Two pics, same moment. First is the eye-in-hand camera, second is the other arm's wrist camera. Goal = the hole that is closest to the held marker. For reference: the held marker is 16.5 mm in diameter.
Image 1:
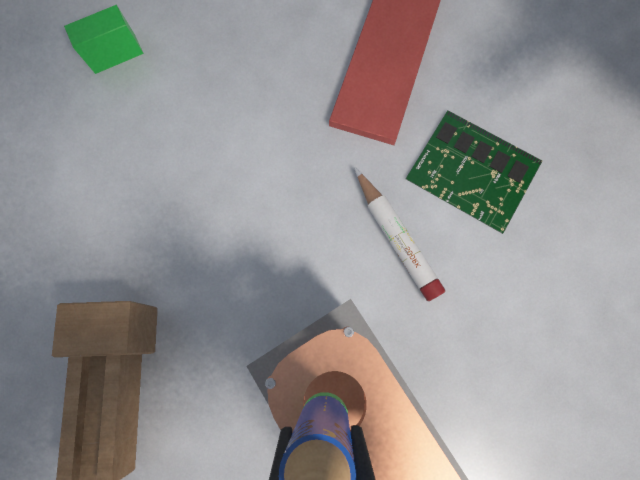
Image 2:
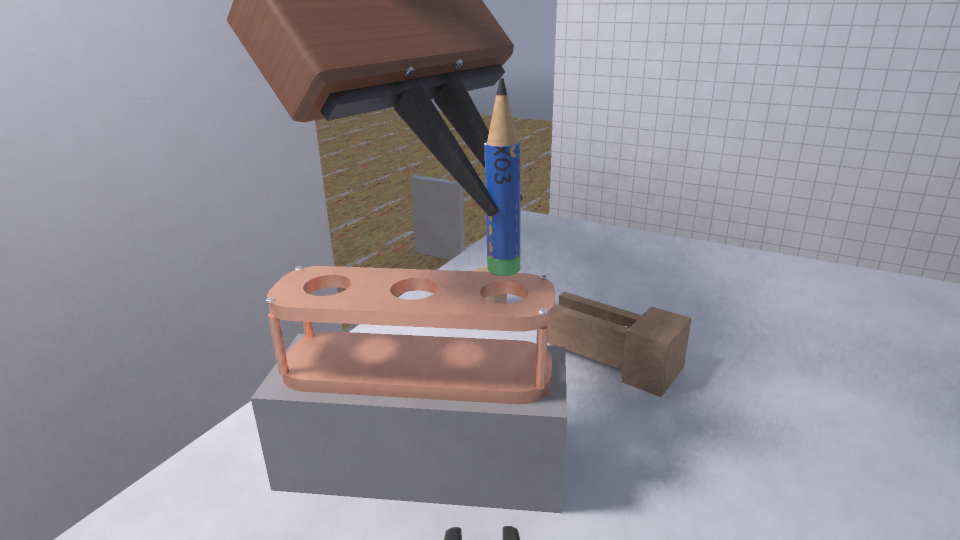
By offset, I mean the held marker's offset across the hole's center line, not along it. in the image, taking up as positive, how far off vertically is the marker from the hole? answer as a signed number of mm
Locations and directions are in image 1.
-2.8 mm

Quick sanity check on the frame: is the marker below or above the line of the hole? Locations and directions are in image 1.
Below

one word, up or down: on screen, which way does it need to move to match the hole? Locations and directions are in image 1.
up

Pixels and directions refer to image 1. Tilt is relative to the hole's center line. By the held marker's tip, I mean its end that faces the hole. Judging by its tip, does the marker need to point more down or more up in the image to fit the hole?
down

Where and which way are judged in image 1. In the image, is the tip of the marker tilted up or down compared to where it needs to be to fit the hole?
up

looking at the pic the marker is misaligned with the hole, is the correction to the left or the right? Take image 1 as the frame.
to the right

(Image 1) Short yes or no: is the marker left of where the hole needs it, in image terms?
Yes

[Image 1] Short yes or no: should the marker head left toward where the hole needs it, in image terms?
No

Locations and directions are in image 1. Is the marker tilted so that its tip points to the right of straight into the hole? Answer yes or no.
yes
